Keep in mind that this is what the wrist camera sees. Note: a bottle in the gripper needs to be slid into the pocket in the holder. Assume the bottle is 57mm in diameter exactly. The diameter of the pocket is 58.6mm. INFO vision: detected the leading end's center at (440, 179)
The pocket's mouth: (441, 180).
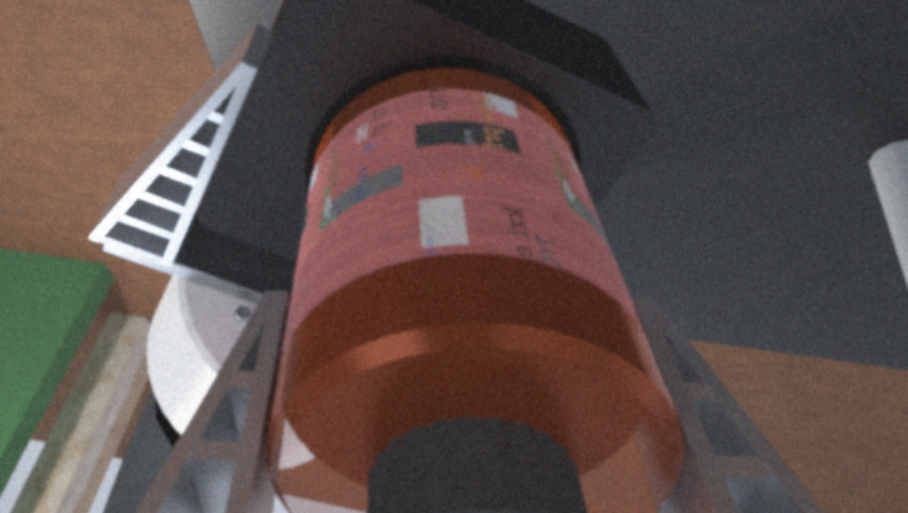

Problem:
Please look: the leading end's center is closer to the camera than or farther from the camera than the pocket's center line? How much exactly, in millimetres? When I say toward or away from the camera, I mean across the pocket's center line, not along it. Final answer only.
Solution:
Closer, 2.1 mm
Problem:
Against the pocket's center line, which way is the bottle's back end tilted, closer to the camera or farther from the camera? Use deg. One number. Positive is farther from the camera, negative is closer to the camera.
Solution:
0
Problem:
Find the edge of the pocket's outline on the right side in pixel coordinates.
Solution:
(572, 168)
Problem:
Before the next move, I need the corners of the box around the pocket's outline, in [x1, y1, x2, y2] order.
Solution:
[313, 64, 571, 276]
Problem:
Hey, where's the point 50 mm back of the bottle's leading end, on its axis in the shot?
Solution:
(458, 354)
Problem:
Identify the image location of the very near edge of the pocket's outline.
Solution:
(429, 65)
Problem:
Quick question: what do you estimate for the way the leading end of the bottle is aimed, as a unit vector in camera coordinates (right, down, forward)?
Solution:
[0.04, -0.51, 0.86]
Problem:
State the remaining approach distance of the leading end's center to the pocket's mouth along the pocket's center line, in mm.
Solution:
2.4 mm
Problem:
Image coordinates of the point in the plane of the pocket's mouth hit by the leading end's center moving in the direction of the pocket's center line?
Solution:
(439, 173)
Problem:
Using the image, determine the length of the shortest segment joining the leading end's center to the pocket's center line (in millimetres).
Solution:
2.1 mm
